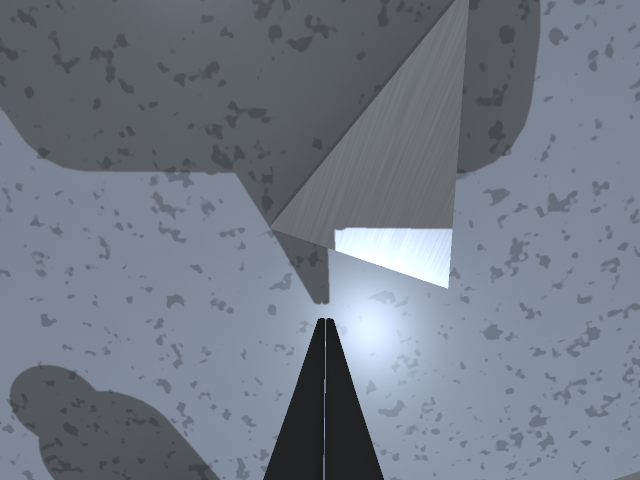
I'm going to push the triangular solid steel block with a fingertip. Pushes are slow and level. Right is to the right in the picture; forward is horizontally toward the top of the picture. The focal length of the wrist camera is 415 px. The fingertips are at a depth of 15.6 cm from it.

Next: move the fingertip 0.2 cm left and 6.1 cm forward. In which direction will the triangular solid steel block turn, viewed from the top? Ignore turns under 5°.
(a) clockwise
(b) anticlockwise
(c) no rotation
a

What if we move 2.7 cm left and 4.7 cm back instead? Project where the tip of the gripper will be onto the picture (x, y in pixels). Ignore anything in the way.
(260, 428)

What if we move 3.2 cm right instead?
(410, 325)
